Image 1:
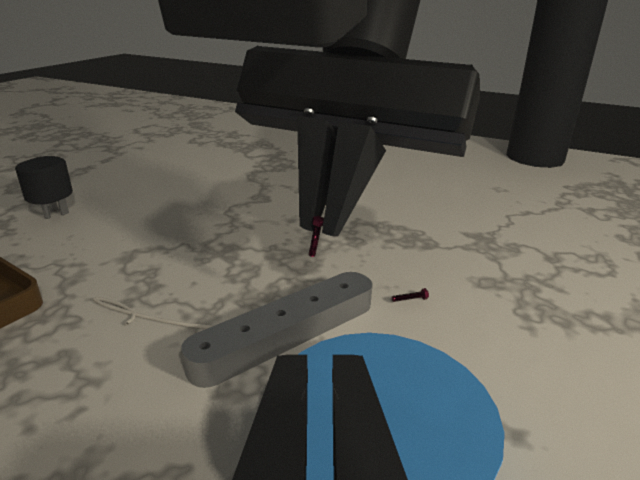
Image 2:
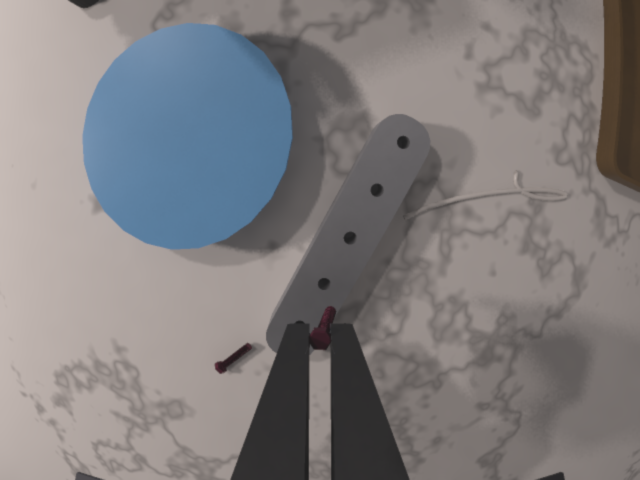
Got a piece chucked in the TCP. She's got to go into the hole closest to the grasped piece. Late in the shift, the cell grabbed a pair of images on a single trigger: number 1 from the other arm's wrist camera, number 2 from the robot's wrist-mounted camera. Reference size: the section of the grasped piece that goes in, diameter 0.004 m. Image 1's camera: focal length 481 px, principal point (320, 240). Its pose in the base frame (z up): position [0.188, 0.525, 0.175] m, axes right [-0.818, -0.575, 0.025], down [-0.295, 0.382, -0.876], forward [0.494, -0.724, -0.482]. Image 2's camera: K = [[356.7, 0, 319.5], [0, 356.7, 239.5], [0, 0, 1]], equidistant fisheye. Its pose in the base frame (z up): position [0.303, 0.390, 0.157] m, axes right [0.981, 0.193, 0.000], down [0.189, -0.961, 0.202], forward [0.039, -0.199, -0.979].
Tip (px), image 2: (330, 311)
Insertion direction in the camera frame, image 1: [-0.03, 0.88, 0.48]
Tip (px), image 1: (311, 255)
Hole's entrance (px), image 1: (313, 298)
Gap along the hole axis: 28 mm
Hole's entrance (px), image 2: (324, 284)
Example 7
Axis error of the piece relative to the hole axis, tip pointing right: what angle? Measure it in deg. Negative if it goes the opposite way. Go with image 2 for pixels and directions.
+10
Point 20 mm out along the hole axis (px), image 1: (314, 268)
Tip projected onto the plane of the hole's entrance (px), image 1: (311, 297)
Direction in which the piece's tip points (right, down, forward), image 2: [0.17, -0.19, 0.97]
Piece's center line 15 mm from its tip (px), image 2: (323, 329)
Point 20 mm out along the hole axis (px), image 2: (324, 301)
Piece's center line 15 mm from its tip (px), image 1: (316, 231)
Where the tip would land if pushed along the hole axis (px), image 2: (328, 284)
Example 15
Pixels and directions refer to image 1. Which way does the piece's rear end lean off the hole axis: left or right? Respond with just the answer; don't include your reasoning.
Right
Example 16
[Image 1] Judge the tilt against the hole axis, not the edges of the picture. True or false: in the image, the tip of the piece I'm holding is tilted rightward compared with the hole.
False
